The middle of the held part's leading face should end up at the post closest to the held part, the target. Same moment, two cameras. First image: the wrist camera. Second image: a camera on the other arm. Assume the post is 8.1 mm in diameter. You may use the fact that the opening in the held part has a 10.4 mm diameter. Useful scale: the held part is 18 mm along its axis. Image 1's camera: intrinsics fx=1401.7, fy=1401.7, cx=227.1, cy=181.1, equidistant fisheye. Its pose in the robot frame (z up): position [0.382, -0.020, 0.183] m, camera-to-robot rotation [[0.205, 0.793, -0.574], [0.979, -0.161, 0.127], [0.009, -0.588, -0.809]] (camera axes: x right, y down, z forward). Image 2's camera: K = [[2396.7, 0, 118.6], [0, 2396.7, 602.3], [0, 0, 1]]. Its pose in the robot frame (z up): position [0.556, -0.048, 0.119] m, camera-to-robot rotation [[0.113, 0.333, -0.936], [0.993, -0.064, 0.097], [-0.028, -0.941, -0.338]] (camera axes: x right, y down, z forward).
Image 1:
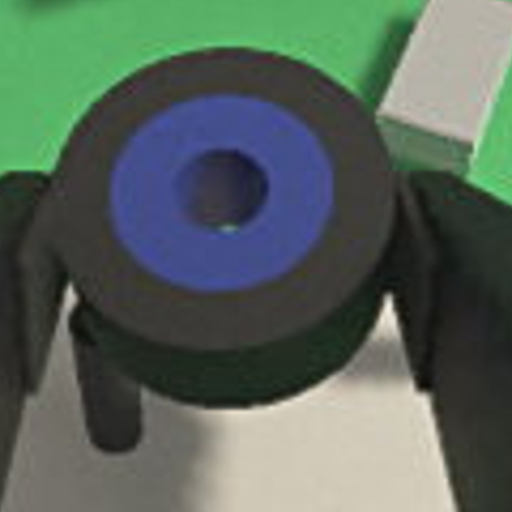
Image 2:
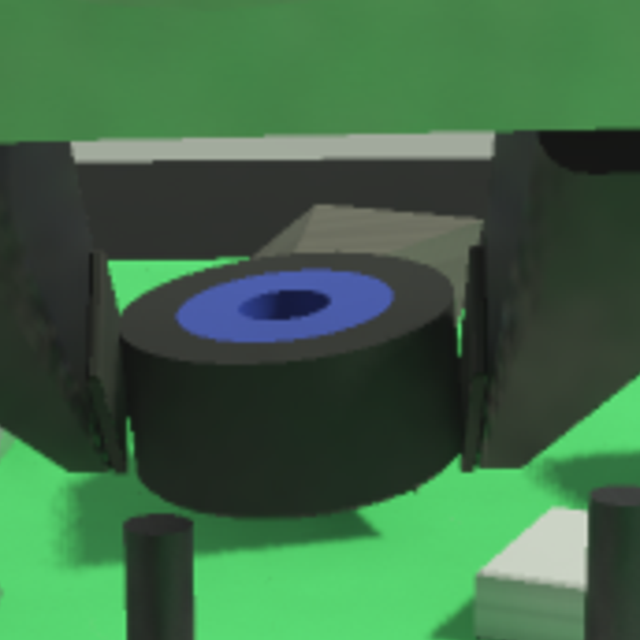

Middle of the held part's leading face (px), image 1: (233, 265)
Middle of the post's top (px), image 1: (100, 320)
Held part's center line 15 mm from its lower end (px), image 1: (223, 204)
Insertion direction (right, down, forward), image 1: [-0.01, 0.59, 0.81]
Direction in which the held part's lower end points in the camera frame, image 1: [0.08, 0.50, 0.86]
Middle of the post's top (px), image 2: (158, 524)
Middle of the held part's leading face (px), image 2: (299, 455)
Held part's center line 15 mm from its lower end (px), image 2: (287, 333)
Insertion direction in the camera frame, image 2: [0.03, 0.94, 0.34]
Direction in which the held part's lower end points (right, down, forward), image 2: [0.12, 0.90, 0.42]
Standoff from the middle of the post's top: 7.2 mm
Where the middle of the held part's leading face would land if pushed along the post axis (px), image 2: (299, 514)
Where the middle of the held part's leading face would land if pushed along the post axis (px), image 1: (232, 296)
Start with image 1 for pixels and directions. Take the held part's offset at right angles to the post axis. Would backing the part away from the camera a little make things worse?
Yes
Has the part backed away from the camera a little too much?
Yes
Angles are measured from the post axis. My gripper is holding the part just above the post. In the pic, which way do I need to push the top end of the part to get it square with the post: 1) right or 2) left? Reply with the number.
1
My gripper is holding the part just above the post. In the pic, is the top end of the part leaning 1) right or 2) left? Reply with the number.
2
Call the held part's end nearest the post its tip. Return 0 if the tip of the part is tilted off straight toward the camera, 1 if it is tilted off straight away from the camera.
1
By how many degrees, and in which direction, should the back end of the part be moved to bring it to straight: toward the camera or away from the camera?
5°, away from the camera
